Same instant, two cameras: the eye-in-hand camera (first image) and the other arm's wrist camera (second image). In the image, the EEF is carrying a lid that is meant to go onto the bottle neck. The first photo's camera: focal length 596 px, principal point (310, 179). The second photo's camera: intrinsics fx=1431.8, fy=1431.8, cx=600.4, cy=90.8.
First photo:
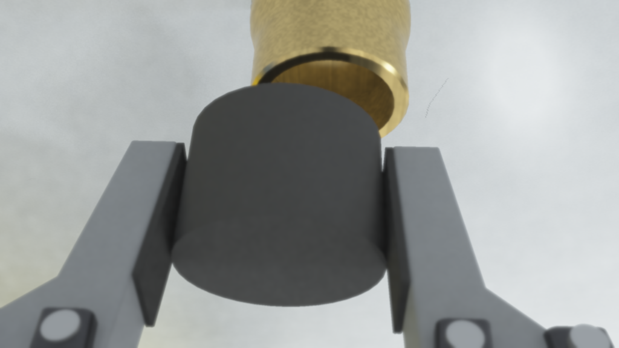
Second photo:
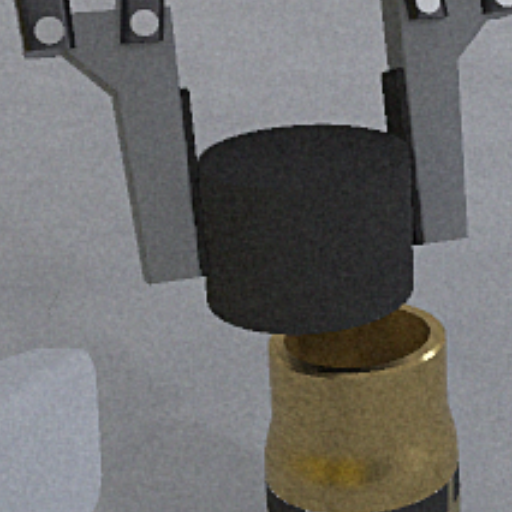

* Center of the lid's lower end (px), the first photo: (287, 145)
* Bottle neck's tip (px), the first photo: (328, 106)
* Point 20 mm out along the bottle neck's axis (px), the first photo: (327, 189)
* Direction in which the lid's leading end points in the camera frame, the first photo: [0.03, -0.84, 0.54]
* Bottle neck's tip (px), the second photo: (357, 335)
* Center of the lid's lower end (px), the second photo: (311, 291)
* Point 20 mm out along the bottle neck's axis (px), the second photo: (353, 233)
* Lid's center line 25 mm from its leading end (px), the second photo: (305, 160)
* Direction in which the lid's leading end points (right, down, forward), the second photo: [-0.01, 0.96, 0.27]
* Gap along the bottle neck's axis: 10.0 mm
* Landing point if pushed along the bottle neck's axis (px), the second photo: (314, 342)
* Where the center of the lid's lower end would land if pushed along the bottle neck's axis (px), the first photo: (289, 105)
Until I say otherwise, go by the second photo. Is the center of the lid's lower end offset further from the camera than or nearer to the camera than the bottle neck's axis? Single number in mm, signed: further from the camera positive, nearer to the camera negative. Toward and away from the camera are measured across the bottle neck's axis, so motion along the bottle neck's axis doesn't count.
-1.7
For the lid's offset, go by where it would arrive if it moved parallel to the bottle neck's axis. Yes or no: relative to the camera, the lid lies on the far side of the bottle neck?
No
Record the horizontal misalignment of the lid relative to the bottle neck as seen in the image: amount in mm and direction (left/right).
7.9 mm left
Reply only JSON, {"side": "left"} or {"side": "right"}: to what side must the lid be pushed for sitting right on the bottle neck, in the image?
{"side": "right"}
